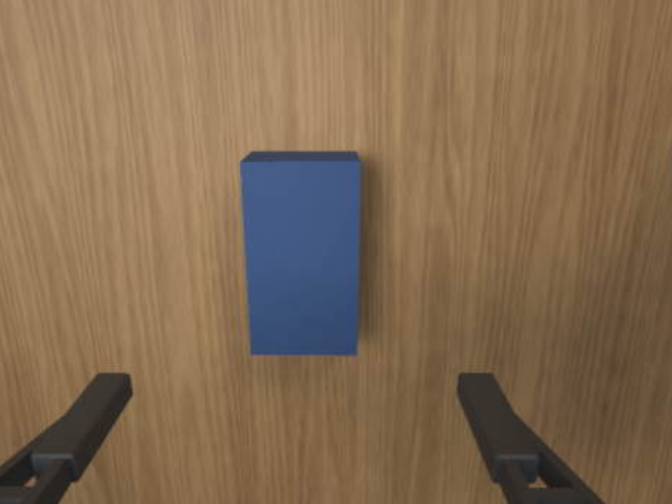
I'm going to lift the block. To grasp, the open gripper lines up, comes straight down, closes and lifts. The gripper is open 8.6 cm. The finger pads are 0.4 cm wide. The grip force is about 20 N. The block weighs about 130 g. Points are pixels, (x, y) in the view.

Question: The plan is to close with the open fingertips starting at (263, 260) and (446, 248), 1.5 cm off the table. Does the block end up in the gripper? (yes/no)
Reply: no
